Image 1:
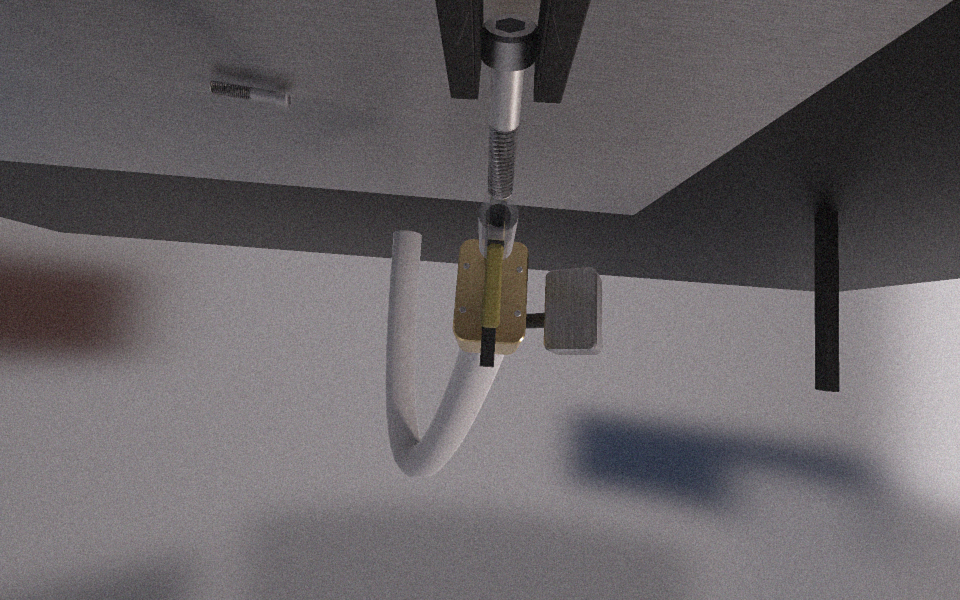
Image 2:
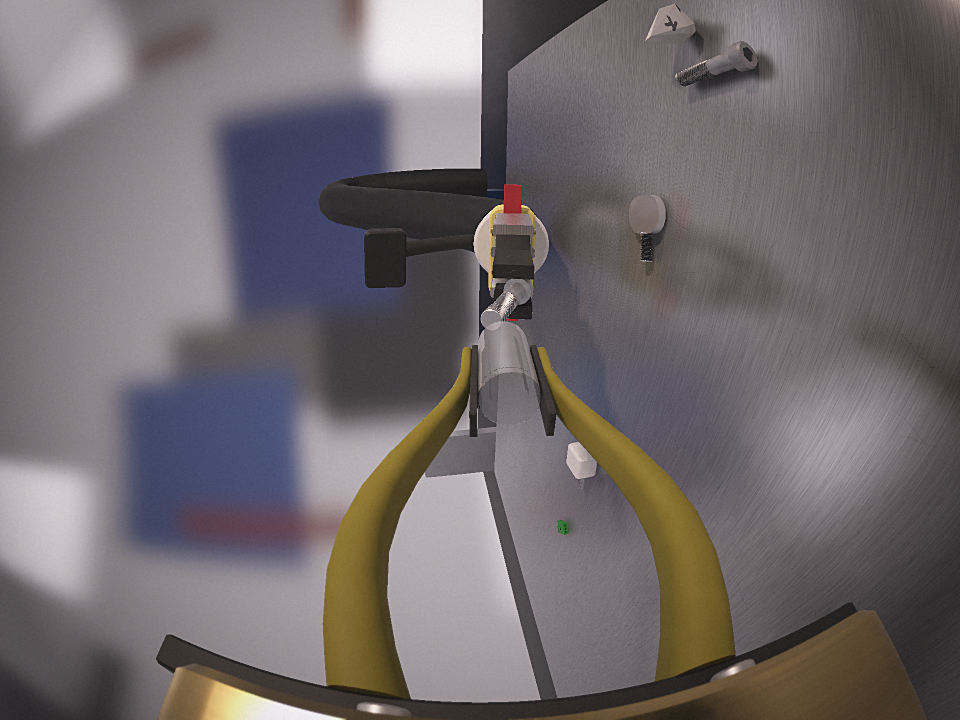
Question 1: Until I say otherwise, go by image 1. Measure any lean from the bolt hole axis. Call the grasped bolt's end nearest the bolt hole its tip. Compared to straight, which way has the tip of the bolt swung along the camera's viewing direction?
Toward the camera
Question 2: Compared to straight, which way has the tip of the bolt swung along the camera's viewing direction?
Toward the camera
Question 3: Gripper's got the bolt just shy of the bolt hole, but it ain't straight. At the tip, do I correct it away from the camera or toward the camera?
Away
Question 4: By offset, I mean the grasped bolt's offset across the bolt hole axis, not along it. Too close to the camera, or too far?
Too close.
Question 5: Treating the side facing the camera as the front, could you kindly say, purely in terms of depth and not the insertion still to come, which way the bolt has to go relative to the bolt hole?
Toward the back
